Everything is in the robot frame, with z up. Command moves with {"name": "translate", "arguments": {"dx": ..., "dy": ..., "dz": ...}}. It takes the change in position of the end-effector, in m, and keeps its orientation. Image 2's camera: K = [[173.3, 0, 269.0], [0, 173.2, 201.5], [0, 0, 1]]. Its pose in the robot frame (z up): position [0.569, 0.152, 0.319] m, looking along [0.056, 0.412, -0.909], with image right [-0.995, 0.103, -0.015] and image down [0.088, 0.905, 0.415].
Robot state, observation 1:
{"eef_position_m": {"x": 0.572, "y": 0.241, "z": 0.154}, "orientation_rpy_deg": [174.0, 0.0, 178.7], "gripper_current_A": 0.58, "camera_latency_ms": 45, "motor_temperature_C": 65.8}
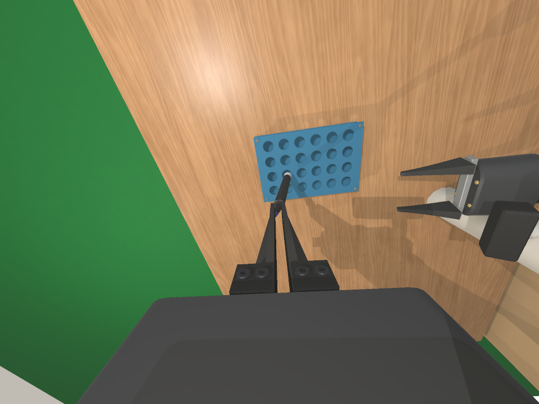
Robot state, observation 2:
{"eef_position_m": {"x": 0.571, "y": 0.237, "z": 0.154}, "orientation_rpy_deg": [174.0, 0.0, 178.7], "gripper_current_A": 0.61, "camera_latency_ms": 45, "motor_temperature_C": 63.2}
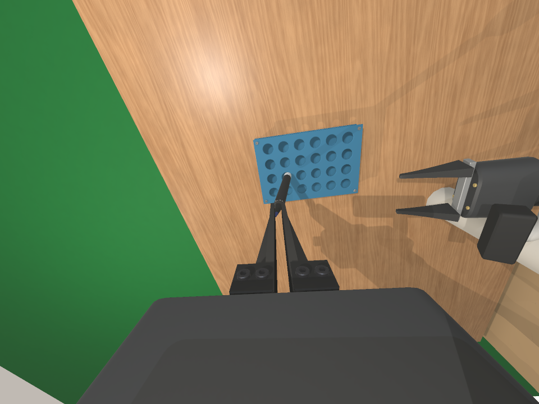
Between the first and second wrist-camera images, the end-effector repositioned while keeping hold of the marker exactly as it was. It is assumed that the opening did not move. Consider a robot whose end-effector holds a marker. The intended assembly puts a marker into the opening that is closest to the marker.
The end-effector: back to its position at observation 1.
{"name": "translate", "arguments": {"dx": 0.001, "dy": 0.004, "dz": 0.000}}
